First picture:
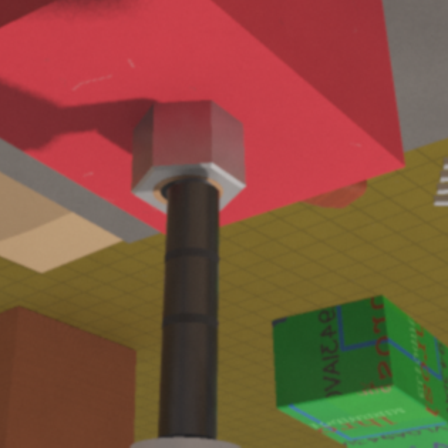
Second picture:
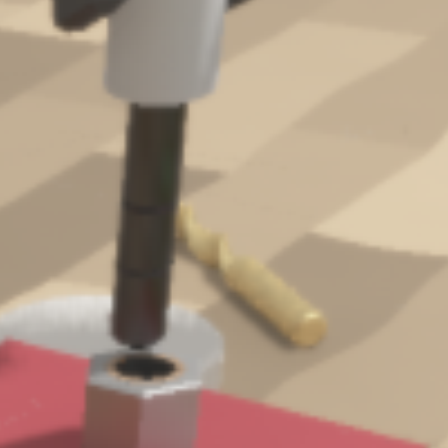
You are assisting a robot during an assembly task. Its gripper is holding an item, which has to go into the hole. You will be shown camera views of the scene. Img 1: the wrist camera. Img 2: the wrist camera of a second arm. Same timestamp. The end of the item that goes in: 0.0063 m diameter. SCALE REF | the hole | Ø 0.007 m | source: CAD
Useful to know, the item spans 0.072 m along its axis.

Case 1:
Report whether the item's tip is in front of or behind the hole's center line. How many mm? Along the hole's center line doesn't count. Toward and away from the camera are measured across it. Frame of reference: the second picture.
4.5 mm behind
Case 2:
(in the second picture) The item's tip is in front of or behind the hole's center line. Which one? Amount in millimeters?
4.5 mm behind
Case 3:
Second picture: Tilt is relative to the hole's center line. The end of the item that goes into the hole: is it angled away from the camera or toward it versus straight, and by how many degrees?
Away from the camera, 5°
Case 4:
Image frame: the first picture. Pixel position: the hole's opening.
(188, 191)
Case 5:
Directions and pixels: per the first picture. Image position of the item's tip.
(193, 185)
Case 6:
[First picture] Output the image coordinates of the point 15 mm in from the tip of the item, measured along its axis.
(190, 308)
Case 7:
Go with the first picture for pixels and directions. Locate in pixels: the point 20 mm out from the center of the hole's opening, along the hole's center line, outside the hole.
(188, 350)
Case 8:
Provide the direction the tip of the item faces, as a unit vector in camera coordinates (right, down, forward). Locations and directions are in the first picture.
[0.03, -0.84, 0.54]
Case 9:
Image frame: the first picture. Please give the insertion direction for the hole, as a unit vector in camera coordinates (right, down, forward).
[0.00, -0.80, 0.60]
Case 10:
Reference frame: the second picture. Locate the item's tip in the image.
(137, 339)
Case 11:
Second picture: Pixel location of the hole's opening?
(145, 368)
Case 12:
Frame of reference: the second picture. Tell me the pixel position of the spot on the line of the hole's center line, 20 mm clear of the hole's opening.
(160, 194)
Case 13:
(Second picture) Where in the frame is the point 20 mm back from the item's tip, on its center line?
(152, 172)
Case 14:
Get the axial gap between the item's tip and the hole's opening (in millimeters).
1.5
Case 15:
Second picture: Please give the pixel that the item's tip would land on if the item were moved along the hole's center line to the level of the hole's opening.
(136, 352)
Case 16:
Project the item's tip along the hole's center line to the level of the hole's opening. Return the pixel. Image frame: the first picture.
(193, 174)
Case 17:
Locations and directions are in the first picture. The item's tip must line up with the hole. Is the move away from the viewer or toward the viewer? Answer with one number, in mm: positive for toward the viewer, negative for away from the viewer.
-4.5
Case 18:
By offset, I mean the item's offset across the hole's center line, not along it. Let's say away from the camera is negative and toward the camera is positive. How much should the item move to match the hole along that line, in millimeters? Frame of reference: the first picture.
-4.5 mm
